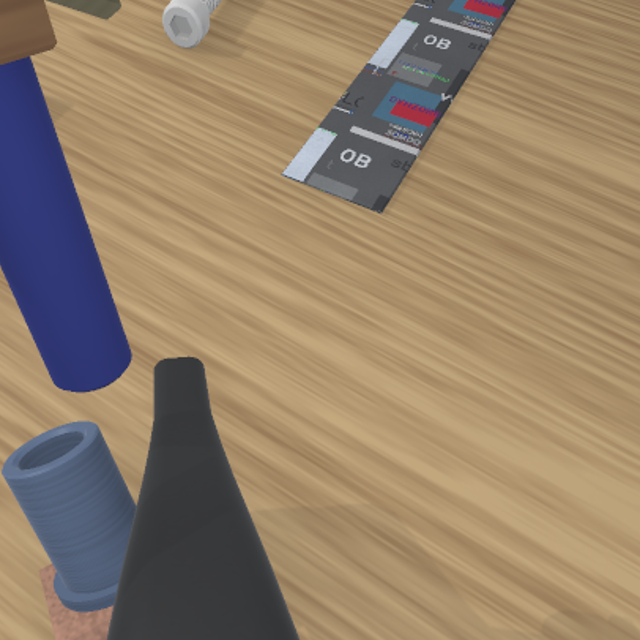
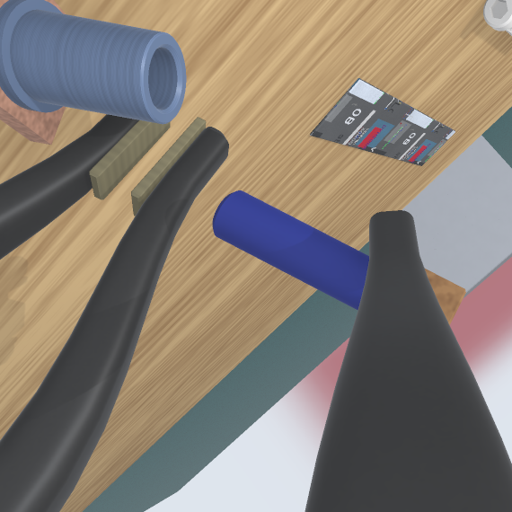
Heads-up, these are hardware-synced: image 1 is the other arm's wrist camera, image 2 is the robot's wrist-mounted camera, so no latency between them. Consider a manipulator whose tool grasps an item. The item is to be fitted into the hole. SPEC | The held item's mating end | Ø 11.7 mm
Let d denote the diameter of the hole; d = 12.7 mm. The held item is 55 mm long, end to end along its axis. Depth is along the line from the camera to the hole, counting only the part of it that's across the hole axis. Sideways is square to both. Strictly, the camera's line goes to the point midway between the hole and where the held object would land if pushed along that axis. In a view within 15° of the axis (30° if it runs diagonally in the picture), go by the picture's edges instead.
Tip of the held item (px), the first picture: (94, 370)
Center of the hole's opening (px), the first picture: (49, 446)
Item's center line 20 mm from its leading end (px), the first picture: (42, 241)
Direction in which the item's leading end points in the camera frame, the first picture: [0.19, 0.76, 0.62]
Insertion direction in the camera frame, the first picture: [0.33, 0.87, 0.37]
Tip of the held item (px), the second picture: (226, 211)
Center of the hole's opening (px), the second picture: (166, 79)
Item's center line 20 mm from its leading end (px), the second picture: (305, 253)
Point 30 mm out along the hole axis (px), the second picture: (305, 105)
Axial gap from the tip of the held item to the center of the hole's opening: 0.0155 m
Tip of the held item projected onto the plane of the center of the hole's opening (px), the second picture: (156, 199)
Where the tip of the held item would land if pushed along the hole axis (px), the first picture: (136, 462)
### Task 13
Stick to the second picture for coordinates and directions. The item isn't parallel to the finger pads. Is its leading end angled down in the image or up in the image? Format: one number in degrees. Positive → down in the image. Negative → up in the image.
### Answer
-24
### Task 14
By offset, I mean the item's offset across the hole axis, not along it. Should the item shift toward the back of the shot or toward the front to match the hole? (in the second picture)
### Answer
Toward the front
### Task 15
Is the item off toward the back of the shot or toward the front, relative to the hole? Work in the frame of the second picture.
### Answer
Toward the back
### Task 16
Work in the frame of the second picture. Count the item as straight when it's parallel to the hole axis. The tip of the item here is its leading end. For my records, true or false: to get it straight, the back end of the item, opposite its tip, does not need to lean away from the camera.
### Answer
False
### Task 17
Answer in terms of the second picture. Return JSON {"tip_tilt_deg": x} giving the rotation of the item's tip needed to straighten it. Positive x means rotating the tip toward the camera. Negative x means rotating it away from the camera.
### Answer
{"tip_tilt_deg": 6}
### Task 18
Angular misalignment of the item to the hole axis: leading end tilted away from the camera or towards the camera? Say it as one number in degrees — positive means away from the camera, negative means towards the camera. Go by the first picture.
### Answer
17
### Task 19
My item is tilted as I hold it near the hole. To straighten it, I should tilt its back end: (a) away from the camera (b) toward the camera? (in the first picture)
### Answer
a
